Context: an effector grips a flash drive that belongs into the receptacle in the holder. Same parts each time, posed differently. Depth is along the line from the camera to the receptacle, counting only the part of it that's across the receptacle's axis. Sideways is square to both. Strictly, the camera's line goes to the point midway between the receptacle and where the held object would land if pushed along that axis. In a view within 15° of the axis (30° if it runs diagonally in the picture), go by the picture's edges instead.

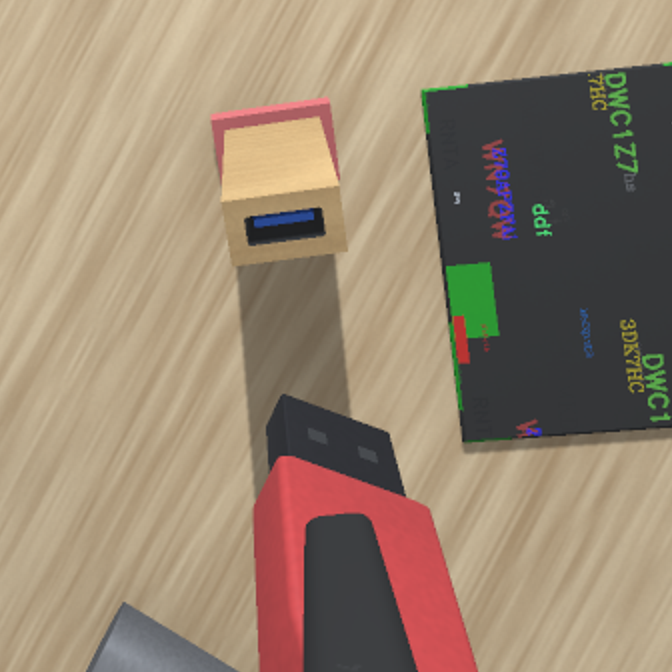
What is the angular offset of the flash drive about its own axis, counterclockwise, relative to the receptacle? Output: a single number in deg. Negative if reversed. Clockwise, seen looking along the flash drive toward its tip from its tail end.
-31
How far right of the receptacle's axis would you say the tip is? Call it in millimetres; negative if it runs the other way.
1.9
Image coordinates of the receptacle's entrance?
(284,226)

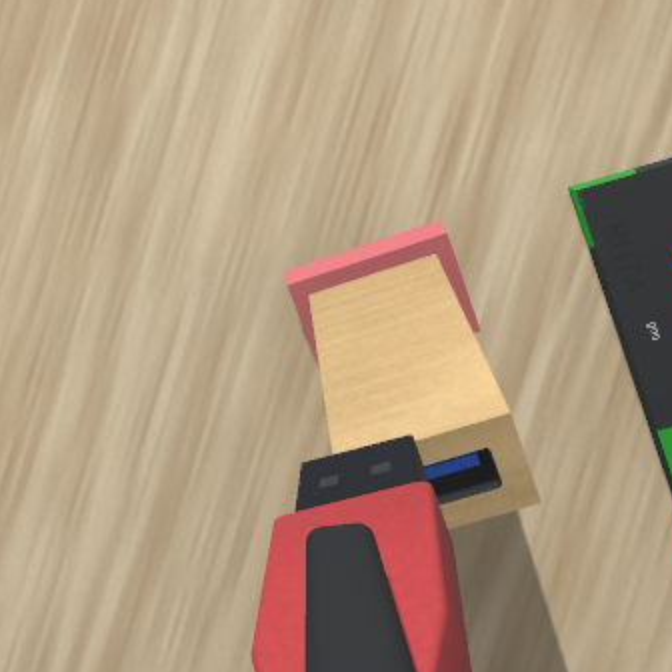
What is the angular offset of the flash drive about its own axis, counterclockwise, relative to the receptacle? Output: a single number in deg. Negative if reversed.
0
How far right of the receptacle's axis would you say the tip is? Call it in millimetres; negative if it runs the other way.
-7.1
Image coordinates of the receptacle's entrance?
(438,484)

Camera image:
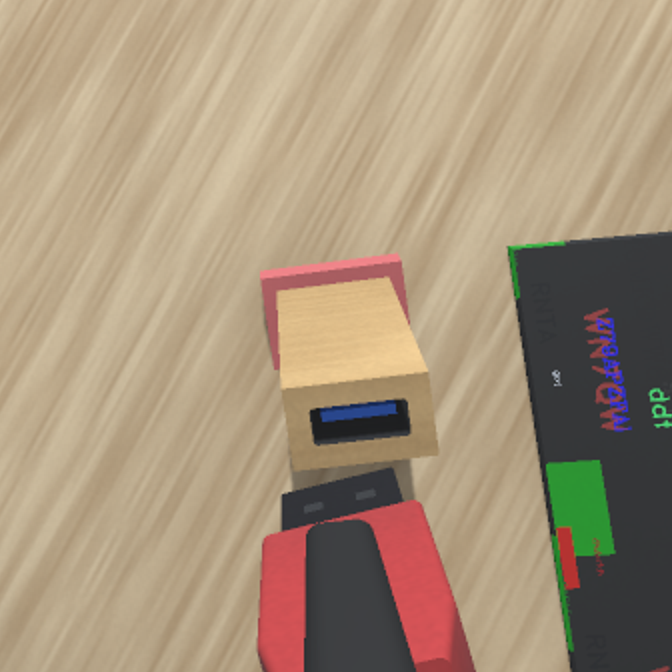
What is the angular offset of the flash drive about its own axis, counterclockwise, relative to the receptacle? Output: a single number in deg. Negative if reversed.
8
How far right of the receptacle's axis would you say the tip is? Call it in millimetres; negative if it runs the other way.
-3.6
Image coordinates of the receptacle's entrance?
(360,422)

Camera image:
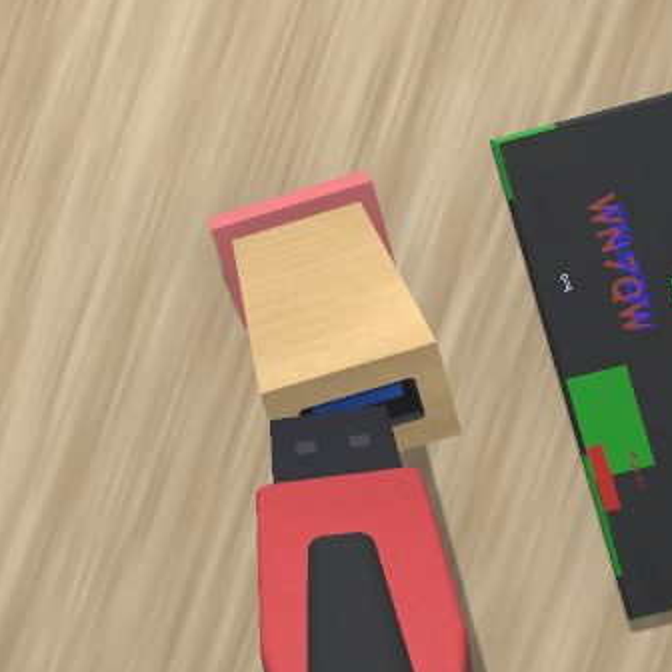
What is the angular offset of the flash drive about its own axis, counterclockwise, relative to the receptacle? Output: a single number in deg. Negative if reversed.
-7
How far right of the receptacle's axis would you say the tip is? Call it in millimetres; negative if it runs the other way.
-3.6
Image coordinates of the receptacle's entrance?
(361,414)

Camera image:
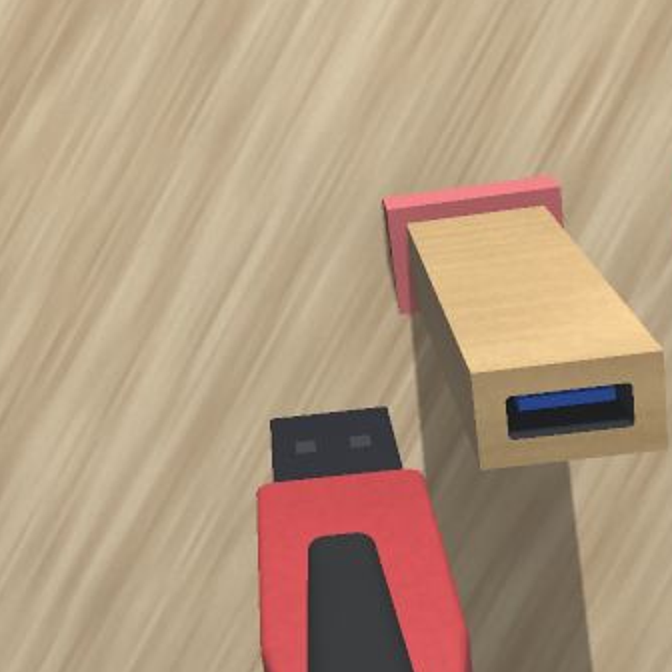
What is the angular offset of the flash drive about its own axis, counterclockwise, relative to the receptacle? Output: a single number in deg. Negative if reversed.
0
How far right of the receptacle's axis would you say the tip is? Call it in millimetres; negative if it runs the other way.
-23.3
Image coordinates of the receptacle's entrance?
(570,411)

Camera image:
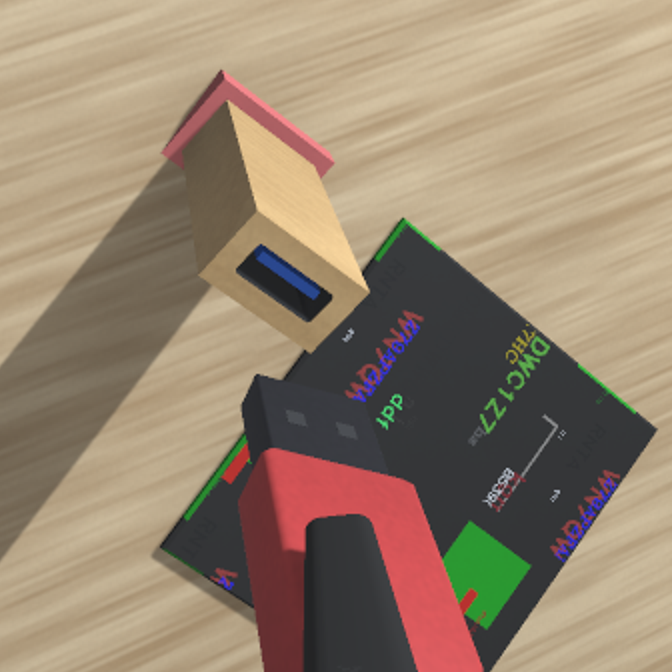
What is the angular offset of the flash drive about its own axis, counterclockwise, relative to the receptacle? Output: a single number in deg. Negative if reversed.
20
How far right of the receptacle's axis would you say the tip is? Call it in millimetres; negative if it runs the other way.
-1.7
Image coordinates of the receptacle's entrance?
(284,284)

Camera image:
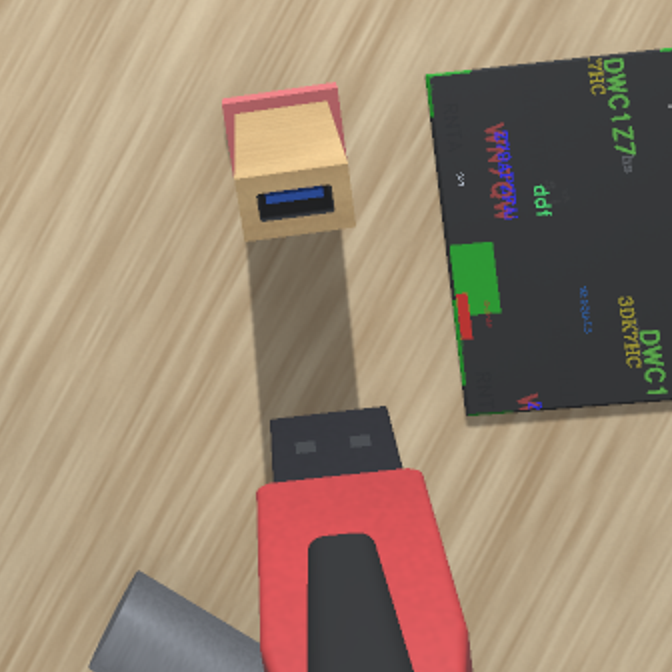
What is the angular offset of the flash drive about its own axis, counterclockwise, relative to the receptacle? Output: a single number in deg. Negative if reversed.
0
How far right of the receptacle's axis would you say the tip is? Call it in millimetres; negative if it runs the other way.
0.0
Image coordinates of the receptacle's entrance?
(295,203)

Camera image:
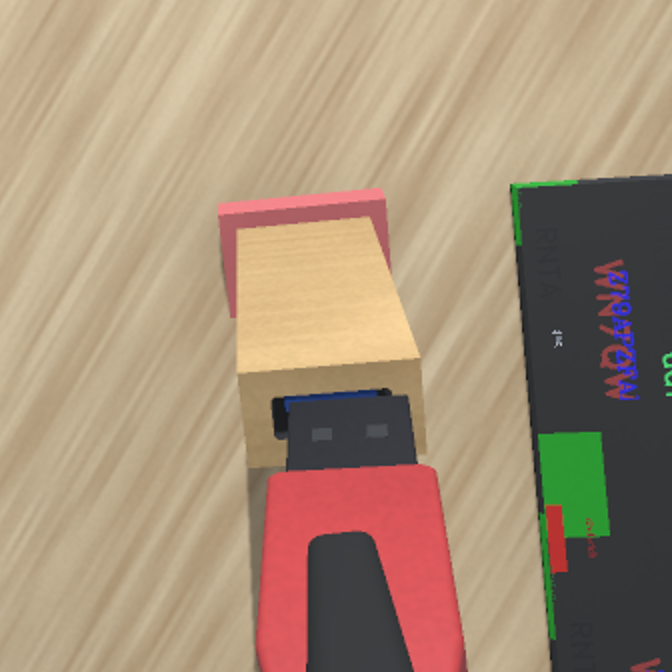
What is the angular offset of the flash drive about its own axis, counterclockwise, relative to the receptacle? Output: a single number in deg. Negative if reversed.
2
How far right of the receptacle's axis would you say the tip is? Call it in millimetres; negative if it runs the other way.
1.8
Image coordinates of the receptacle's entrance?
(332,414)
